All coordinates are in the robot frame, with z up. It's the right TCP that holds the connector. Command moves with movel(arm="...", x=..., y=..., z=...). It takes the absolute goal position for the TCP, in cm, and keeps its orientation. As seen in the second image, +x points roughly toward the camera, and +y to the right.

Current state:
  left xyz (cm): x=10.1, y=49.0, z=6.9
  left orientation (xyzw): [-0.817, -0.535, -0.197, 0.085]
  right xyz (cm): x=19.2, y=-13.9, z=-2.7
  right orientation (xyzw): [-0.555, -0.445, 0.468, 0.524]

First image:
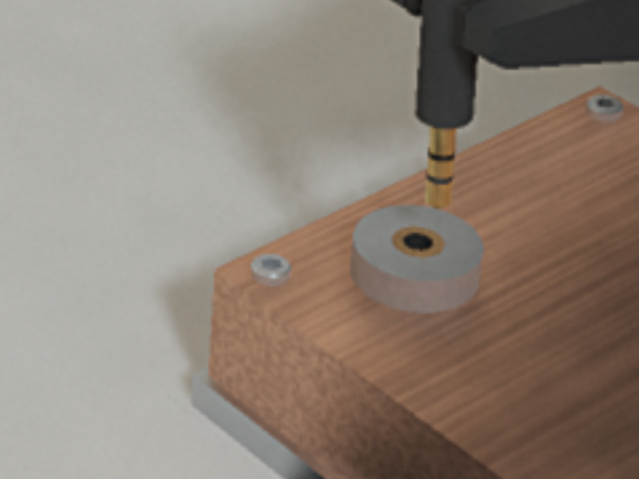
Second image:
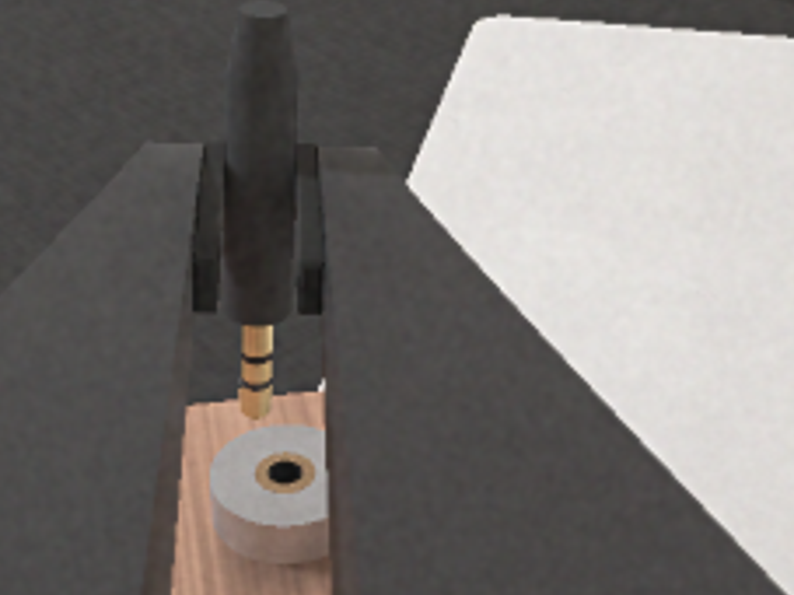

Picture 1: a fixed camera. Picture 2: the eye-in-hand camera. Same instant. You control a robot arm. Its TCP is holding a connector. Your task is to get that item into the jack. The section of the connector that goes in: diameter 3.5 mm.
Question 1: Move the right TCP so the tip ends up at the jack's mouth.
movel(arm="right", x=19.3, y=-13.6, z=-3.5)
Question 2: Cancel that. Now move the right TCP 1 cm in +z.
movel(arm="right", x=19.2, y=-13.9, z=-1.7)
